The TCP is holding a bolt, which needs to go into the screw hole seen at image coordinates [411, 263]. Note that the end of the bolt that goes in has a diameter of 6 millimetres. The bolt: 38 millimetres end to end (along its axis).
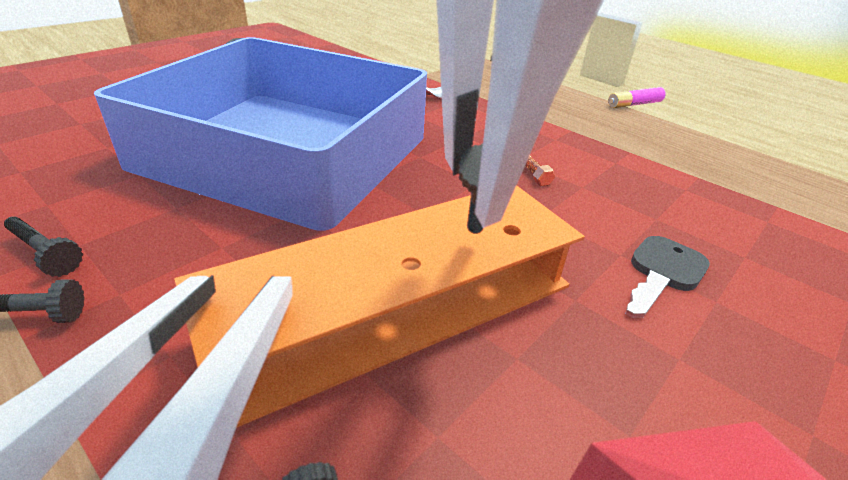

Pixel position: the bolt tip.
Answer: (475, 226)

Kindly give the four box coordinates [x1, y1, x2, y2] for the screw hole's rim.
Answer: [401, 257, 420, 270]

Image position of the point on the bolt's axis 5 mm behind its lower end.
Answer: (476, 219)

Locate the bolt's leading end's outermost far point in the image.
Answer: (475, 218)

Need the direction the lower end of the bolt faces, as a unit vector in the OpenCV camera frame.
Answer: [0.02, 0.41, 0.91]

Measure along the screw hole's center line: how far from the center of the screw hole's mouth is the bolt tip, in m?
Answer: 0.0078 m

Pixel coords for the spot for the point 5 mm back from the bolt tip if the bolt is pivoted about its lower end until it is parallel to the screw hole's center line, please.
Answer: (477, 214)

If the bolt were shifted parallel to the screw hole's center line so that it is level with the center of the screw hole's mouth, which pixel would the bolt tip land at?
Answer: (472, 244)

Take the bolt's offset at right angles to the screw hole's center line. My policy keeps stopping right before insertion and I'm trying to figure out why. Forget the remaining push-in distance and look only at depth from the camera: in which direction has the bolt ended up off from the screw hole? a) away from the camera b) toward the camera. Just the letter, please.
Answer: a

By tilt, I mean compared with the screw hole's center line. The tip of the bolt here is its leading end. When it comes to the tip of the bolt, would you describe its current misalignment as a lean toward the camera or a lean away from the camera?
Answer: Away

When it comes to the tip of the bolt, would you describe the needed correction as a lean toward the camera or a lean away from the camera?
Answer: Toward
